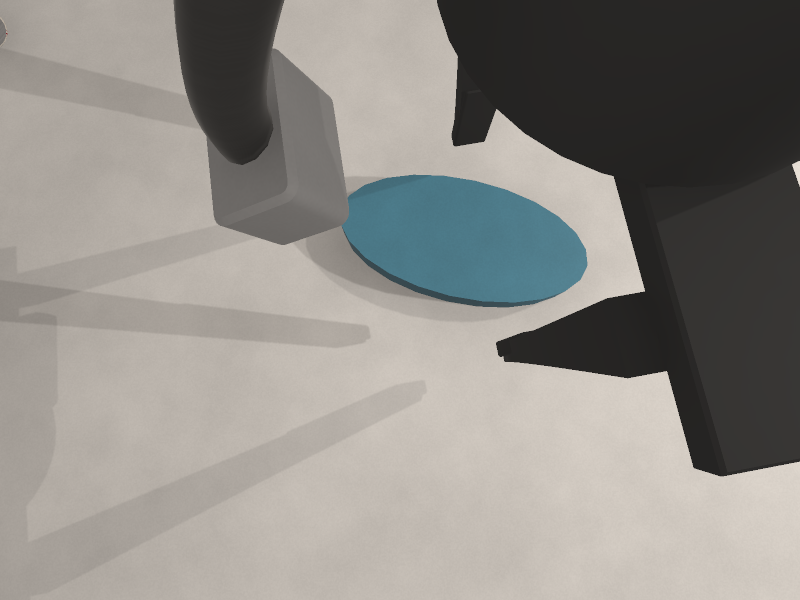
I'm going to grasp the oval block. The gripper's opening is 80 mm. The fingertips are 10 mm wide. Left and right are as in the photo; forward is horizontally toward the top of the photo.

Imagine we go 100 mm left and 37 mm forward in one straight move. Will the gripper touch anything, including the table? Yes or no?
No
